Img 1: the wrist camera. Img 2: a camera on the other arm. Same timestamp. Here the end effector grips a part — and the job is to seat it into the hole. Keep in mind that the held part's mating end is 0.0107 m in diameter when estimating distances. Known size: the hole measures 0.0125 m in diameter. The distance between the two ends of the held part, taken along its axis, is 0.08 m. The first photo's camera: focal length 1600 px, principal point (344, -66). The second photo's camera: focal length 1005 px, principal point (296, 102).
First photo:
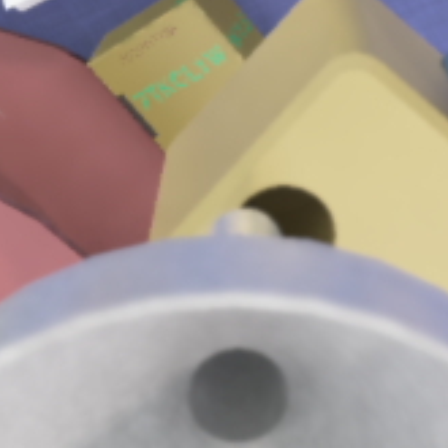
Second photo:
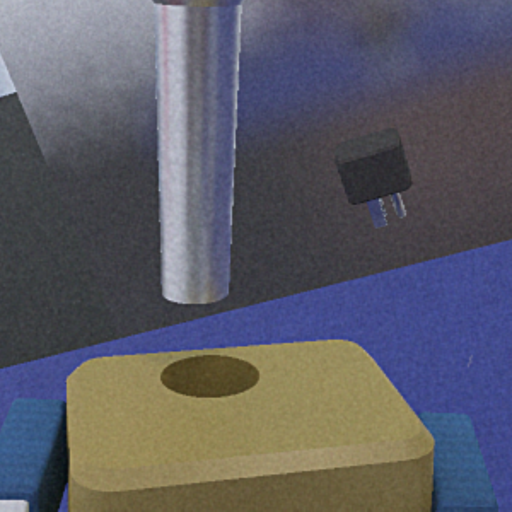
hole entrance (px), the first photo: (283, 235)
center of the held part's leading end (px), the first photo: (243, 245)
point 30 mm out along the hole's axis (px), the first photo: (286, 341)
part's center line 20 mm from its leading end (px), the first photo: (241, 317)
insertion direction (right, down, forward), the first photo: [-0.05, -0.17, 0.98]
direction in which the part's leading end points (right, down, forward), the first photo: [-0.05, -0.17, 0.98]
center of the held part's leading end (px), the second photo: (195, 292)
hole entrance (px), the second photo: (210, 375)
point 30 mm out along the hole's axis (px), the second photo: (213, 142)
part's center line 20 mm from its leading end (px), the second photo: (196, 140)
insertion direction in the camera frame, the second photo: [-0.02, 0.99, 0.16]
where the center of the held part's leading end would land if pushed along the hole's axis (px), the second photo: (194, 360)
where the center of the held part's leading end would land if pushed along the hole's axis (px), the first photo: (244, 216)
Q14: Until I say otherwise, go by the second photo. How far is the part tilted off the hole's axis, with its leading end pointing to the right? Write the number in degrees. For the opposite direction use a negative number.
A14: 0.0
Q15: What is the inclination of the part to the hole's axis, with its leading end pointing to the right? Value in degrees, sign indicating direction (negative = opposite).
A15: 0.0
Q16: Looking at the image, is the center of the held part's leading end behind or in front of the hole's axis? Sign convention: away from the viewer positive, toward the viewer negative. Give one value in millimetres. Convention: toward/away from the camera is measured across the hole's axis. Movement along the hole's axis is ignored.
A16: 4.7
